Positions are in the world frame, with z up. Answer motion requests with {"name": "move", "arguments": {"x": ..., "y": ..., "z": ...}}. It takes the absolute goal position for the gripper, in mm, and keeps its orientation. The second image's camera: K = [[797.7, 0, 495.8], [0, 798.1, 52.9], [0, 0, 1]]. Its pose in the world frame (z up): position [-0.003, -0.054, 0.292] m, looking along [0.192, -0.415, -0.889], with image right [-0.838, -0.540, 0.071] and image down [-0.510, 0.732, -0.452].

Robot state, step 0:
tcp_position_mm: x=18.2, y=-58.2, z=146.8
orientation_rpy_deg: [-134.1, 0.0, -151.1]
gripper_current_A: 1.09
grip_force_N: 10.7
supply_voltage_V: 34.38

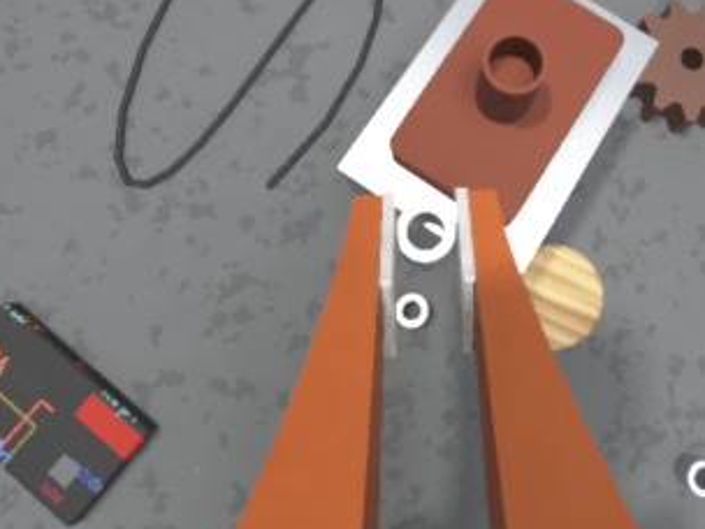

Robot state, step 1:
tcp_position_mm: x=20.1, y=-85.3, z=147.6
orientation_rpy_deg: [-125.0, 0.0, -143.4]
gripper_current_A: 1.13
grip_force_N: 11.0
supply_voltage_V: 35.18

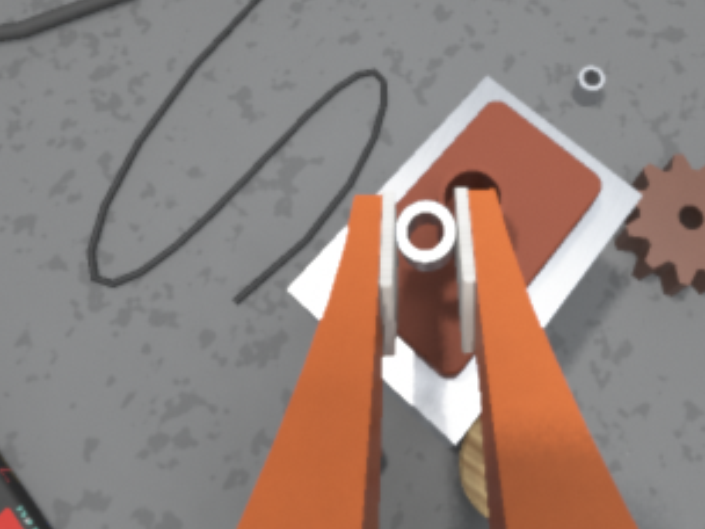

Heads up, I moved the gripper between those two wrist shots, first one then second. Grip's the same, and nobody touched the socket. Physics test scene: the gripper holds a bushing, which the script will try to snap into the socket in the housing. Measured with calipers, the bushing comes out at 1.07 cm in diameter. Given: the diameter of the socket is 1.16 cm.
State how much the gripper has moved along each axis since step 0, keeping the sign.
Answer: x=1.9, y=-27.1, z=0.8

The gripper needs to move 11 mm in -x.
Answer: {"name": "move", "arguments": {"x": 9.1, "y": -85.3, "z": 147.6}}

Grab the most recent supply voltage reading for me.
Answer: 35.18 V
